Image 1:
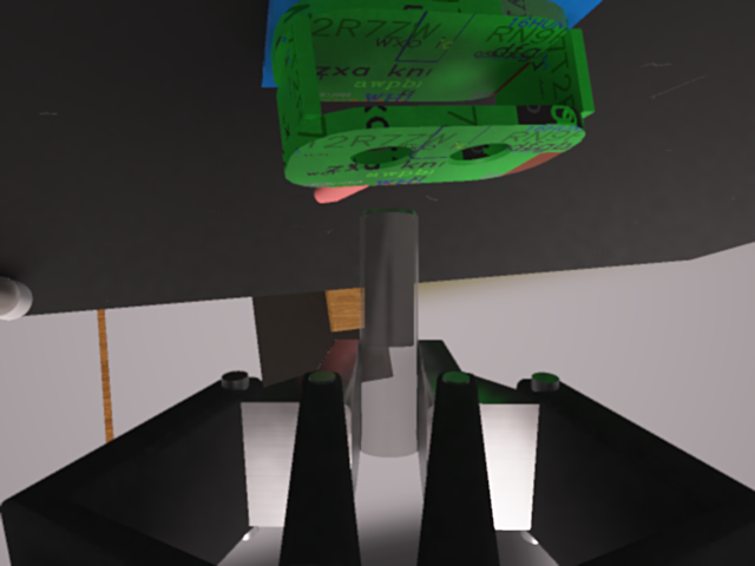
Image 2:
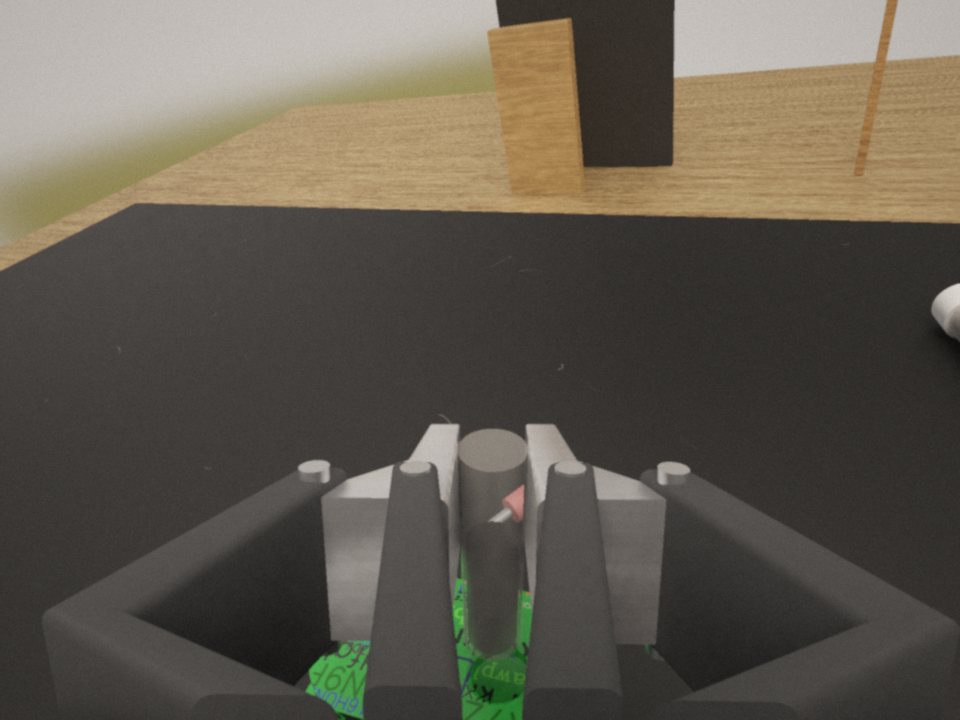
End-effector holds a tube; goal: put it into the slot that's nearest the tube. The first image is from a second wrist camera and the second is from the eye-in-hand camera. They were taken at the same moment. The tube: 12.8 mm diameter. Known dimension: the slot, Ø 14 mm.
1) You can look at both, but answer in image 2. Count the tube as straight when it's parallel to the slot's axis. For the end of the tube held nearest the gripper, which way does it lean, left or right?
right

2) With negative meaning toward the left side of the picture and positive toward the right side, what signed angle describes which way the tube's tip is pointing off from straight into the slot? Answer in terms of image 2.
-7.7°
